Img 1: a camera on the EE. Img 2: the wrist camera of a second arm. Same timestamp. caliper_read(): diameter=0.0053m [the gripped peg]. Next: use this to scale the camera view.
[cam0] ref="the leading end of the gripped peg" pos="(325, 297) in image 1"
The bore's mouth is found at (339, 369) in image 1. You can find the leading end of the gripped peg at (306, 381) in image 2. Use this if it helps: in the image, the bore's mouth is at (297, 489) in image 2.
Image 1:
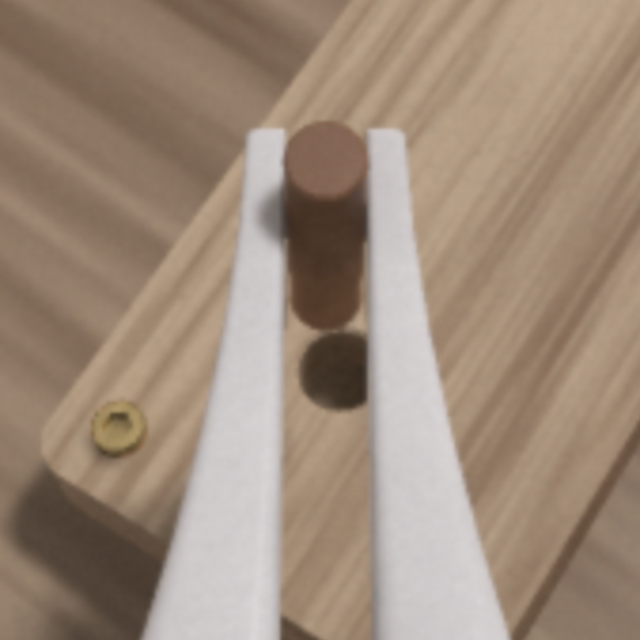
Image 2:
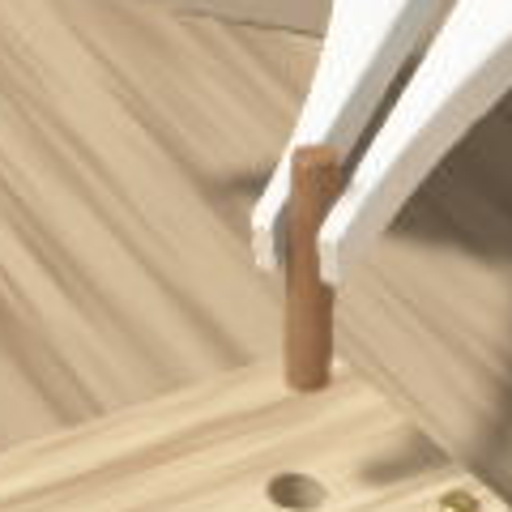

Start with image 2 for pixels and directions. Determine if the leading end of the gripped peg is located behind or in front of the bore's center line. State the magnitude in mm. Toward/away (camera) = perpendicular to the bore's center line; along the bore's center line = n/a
0 mm

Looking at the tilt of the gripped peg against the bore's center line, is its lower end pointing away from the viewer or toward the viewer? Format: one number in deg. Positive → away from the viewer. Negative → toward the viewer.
-6

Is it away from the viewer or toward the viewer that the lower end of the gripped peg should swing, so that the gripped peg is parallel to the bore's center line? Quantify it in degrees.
6° away

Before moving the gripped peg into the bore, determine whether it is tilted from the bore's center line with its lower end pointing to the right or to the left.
Right

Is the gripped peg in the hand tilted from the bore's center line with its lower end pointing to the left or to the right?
Right

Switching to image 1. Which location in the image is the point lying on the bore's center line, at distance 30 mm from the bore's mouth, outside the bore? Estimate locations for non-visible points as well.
(309, 208)

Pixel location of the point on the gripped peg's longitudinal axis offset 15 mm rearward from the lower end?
(325, 228)

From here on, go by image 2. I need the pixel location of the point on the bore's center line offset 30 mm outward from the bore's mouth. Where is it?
(315, 267)

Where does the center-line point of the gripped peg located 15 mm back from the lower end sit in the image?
(311, 259)

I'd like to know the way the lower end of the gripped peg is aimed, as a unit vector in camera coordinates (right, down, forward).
[-0.01, 0.91, 0.40]

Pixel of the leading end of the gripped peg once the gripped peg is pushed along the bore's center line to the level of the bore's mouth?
(298, 489)

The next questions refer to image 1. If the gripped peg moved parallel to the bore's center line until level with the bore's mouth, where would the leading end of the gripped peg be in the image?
(339, 371)

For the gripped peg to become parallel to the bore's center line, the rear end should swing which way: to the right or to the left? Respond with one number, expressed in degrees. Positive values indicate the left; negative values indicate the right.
3
